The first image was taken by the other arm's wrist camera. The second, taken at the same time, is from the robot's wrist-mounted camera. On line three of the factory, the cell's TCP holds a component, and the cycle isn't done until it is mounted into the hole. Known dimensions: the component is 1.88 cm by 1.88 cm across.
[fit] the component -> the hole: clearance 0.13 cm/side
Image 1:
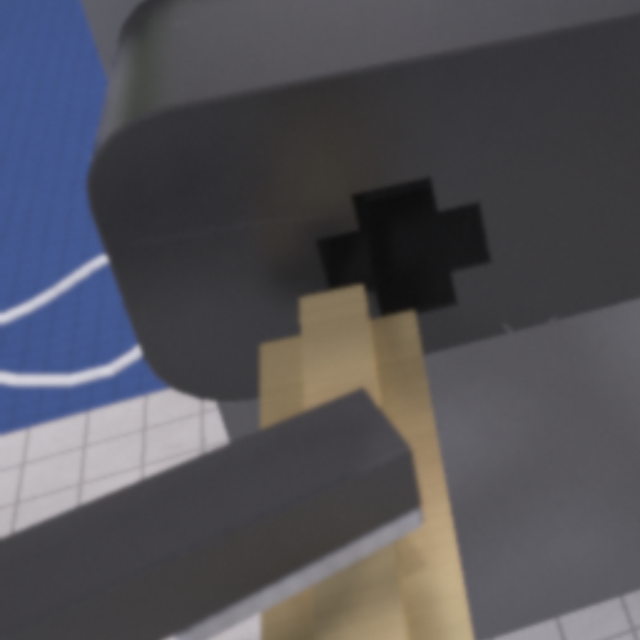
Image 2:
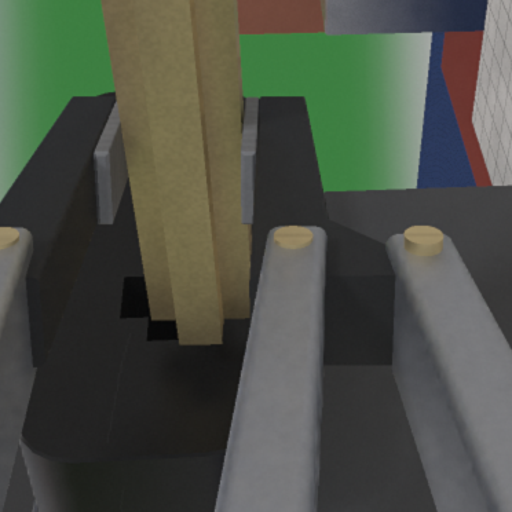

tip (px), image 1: (343, 347)
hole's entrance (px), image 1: (406, 251)
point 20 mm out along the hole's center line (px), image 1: (421, 340)
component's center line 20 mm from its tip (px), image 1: (352, 447)
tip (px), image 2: (204, 305)
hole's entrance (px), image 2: (175, 295)
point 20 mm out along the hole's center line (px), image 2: (169, 226)
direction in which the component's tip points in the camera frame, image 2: [0.01, 0.81, 0.59]
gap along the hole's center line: 9.0 mm
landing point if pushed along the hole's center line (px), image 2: (206, 335)
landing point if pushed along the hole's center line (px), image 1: (339, 307)
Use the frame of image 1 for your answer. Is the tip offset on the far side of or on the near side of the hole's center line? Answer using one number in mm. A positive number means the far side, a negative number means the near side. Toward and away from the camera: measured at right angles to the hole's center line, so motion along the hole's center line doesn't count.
7.1
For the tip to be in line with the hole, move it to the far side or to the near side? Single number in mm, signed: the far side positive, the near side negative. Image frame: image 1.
-7.1
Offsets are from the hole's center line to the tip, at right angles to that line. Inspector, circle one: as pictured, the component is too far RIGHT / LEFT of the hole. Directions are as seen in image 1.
Left
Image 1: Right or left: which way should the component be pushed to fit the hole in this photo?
It should be pushed to the right.
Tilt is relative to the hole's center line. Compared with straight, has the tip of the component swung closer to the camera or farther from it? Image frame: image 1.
farther
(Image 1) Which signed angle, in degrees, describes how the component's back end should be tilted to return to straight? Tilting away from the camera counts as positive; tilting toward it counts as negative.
+2°
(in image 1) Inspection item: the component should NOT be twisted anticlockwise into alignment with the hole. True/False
False
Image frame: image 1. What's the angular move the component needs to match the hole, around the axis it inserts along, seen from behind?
2 degrees counterclockwise
